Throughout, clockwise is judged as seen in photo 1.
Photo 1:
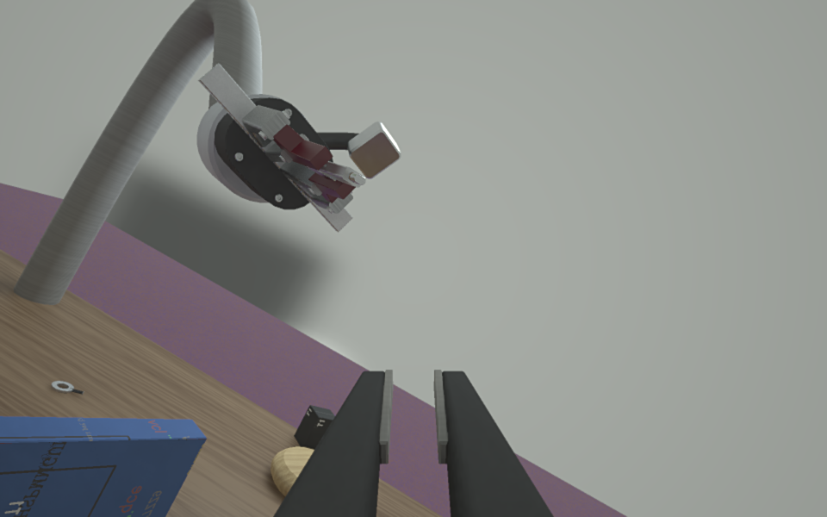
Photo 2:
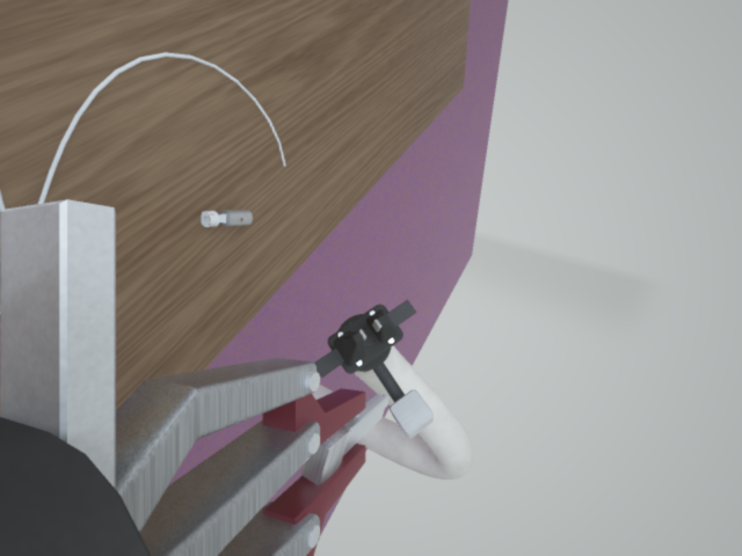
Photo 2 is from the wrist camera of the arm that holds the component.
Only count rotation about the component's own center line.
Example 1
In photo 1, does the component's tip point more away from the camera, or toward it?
Toward
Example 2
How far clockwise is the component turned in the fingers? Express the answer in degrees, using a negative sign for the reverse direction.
-18
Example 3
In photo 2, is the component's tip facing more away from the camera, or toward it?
Away
